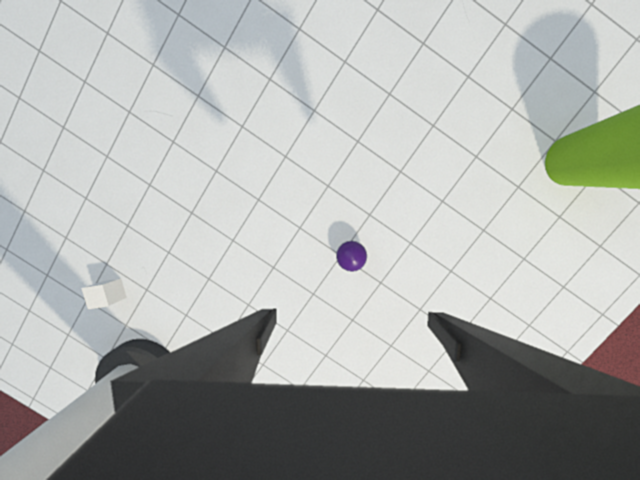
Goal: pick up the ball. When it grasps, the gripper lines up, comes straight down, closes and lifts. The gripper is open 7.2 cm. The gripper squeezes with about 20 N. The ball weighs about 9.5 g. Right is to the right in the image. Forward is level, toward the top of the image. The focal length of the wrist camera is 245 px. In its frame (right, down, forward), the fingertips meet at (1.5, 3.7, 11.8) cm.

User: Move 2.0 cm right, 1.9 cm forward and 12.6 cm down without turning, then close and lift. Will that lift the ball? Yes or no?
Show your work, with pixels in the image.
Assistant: Open fingertips: (324, 240) and (399, 240)
Their height above the table: 1.9 cm
Way in: clear.
The fingers overlap it by 0.6 cm from their tips.
They only catch its edge, so the first finger pushes it aside.
Answer: No

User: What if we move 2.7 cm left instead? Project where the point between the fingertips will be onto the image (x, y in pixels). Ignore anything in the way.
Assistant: (296, 315)

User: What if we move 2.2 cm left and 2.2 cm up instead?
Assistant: (298, 340)

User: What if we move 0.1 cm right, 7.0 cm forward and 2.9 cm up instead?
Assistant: (364, 152)

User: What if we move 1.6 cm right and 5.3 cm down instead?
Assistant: (367, 282)
